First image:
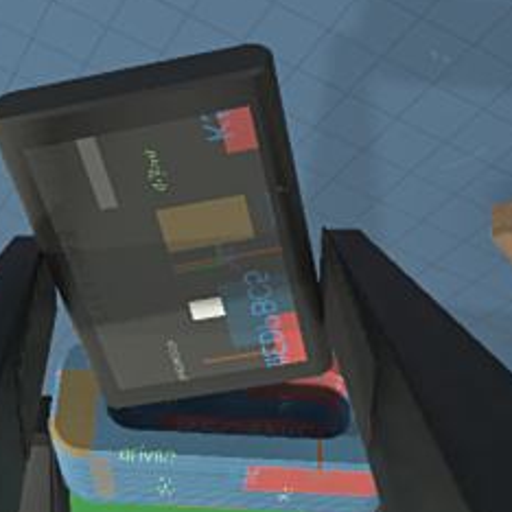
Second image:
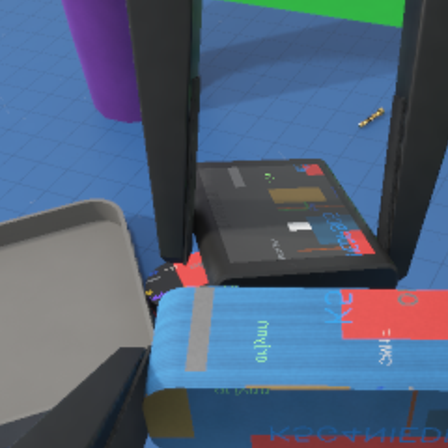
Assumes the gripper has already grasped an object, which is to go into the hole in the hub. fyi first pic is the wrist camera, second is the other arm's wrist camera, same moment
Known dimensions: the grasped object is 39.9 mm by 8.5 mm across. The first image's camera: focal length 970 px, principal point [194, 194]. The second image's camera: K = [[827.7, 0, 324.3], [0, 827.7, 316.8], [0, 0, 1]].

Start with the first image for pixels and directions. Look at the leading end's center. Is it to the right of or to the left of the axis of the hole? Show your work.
Leading end at [217, 376], hole at [229, 399]
Gap along the axis ≈ 9.4 mm
Pushed straight in, it lands at [216, 399]
Its miss has a component of 13.6 px to the left
Scale that way ≈ 5.63 px/mm
Offset = 13.6 / 5.63 = 2.4 mm
Final answer: left

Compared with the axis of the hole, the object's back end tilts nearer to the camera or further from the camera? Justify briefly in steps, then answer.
Leading end at [217, 376]
50 mm back along its center line: [143, 136]
If it were straight, that would be at [228, 207]
The difference has a component of 80.8 px further from the camera
At about 5.96 px/mm, that's 80.8 / 5.96 = 13.6 mm
Its back end leans asin(13.6 / 50) = 16° that way, so its leading end points nearer to the camera
Final answer: further

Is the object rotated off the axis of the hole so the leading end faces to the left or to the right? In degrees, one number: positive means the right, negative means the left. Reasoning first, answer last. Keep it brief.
Leading end at [217, 376]
50 mm back along its center line: [143, 136]
If it were straight, that would be at [228, 207]
The difference has a component of 95.3 px to the left
At about 7.45 px/mm, that's 95.3 / 7.45 = 12.8 mm
Its back end leans asin(12.8 / 50) = 15° that way, so its leading end points to the right
Final answer: 15

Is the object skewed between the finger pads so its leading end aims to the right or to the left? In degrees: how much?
right, 13°
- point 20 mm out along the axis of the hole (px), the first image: [234, 348]
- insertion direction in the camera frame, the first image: [-0.01, 0.58, 0.81]
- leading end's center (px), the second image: [309, 287]
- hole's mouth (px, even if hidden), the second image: [321, 323]
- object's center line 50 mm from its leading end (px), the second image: [261, 188]
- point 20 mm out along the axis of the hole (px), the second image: [320, 251]
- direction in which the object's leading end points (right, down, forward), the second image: [0.26, 0.54, -0.80]
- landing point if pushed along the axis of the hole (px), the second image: [308, 323]
